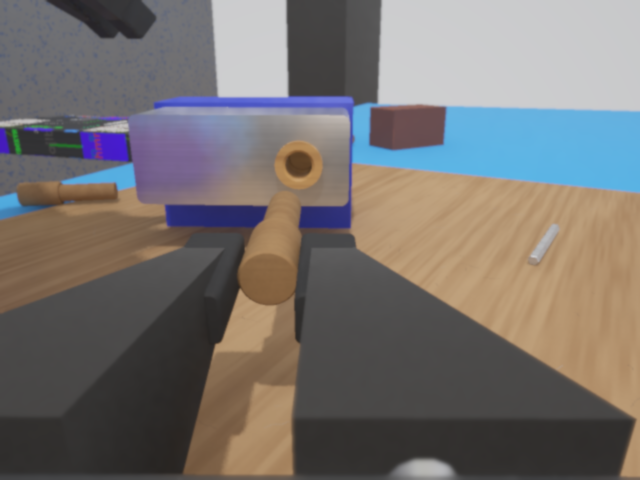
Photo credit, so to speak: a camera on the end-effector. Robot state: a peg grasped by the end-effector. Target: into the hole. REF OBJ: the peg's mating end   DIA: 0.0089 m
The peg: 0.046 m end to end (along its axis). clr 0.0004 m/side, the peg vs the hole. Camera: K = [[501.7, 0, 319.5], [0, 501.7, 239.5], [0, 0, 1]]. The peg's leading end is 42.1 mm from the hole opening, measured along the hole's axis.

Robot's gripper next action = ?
Swing the peg's tail end 2 deg up in the image, pivoting on its tip. Move the peg 3.2 mm up in the image. Then push it straight in.
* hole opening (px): (298, 165)
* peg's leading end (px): (285, 206)
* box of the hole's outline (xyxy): [284, 152, 311, 179]
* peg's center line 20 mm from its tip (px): (279, 232)
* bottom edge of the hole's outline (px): (298, 179)
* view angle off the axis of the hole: 12 deg
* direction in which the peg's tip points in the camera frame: [0.01, -0.37, 0.93]
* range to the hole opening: 18.0 cm
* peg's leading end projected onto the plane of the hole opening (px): (297, 174)
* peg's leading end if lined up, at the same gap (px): (285, 195)
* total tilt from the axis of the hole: 3 deg
